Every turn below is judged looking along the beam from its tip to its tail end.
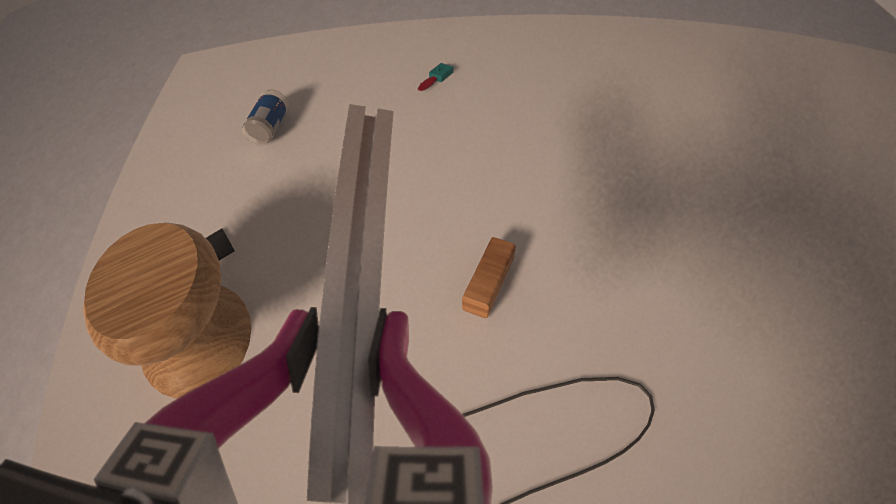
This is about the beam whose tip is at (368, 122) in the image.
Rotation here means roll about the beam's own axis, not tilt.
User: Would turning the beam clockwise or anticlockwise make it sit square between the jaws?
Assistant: clockwise
